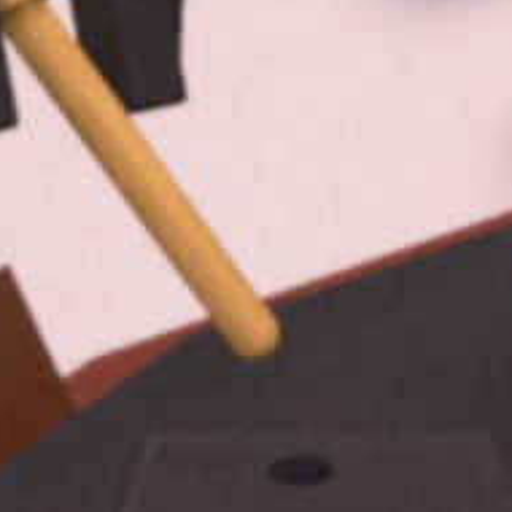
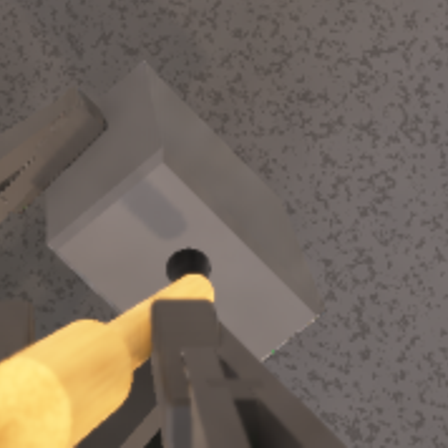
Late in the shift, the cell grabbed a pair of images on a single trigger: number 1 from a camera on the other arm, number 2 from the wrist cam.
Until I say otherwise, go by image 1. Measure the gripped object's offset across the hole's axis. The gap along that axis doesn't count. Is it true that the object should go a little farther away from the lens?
No
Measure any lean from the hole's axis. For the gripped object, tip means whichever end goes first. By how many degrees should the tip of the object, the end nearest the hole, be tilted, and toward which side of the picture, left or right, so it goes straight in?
34° to the left
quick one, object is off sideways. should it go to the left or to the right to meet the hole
to the right
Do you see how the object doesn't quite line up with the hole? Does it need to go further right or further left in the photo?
It needs to go further right.
